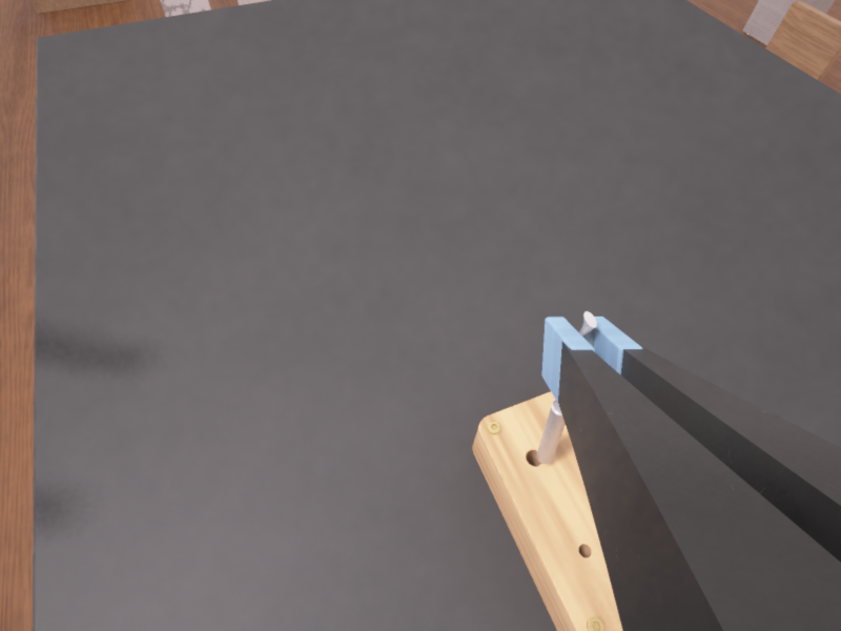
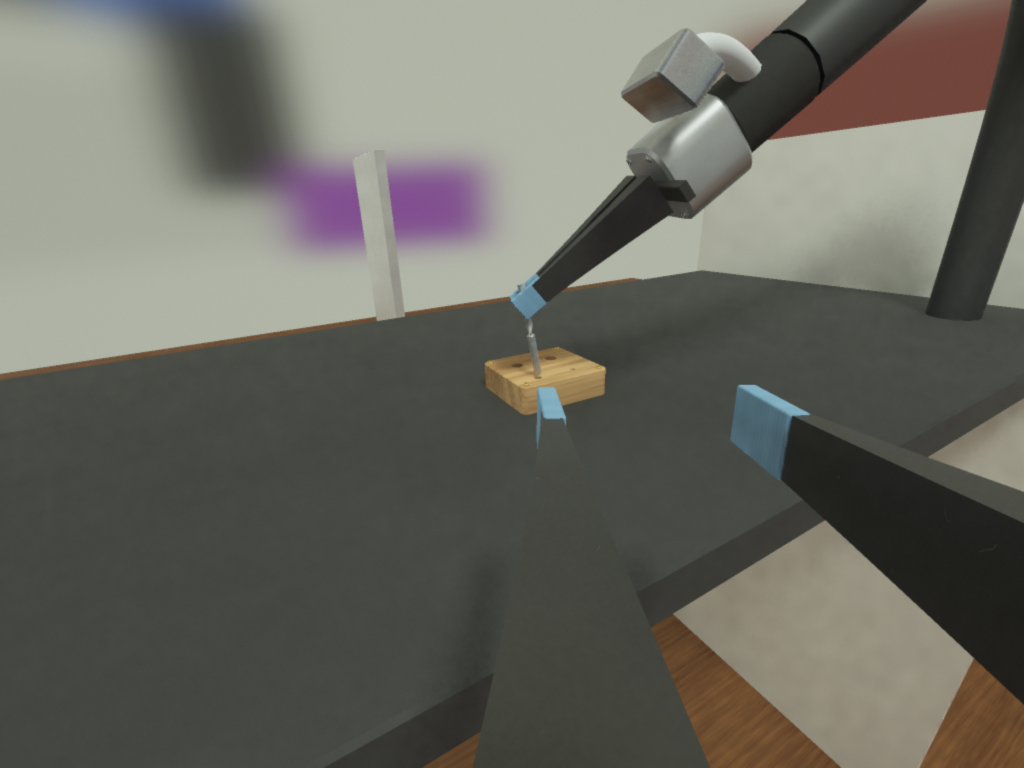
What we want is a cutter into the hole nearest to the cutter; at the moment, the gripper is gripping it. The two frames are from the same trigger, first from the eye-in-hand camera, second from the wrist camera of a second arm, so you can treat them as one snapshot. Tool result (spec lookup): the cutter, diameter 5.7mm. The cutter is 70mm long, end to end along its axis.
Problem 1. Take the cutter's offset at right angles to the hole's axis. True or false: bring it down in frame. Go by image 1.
False

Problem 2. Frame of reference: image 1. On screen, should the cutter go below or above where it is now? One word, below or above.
above

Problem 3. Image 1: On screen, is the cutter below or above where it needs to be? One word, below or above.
below

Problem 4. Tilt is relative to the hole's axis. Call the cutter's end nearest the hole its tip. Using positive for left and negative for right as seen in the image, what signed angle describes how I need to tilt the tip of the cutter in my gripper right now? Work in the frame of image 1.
2°

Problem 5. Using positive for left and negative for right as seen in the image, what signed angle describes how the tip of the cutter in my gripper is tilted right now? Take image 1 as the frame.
-2°

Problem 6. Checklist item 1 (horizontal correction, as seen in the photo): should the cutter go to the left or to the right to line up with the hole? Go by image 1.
Left

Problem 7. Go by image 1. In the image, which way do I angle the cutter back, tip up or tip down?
Tip up
